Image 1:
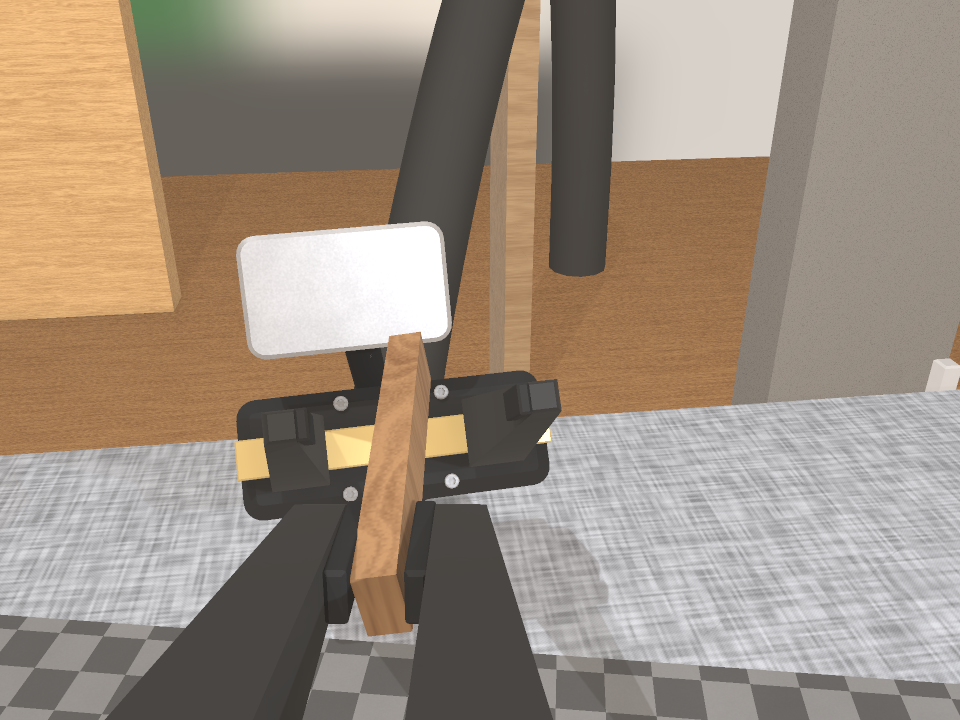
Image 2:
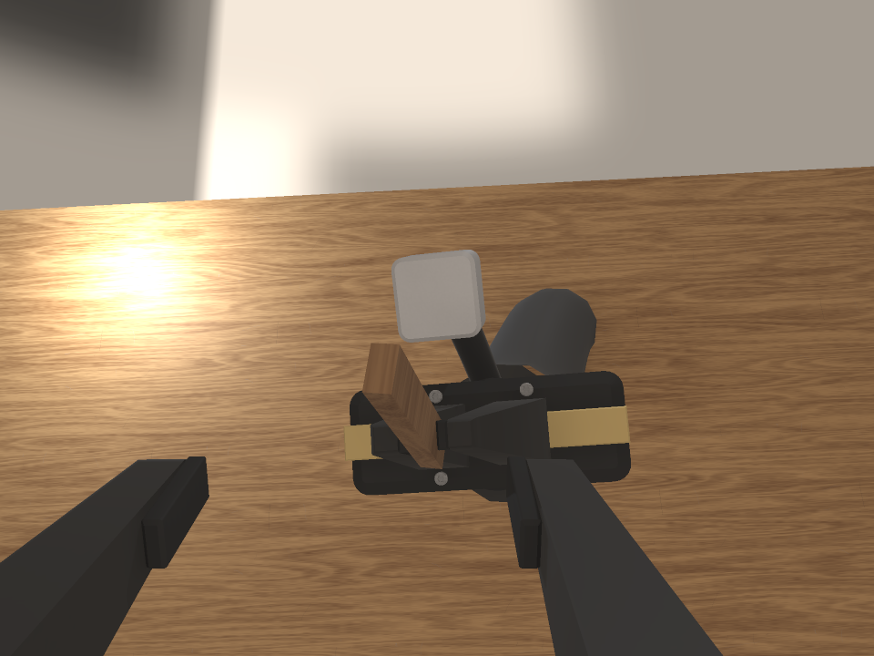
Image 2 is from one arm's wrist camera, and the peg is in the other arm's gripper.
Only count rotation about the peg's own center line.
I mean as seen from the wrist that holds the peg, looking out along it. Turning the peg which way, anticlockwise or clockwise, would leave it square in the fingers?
clockwise

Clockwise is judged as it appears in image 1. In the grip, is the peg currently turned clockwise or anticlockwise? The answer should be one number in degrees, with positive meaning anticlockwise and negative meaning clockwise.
9

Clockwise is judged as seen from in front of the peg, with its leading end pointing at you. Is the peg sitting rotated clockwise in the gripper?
yes

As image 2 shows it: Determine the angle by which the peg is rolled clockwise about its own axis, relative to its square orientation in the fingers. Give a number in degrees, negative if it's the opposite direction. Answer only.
9
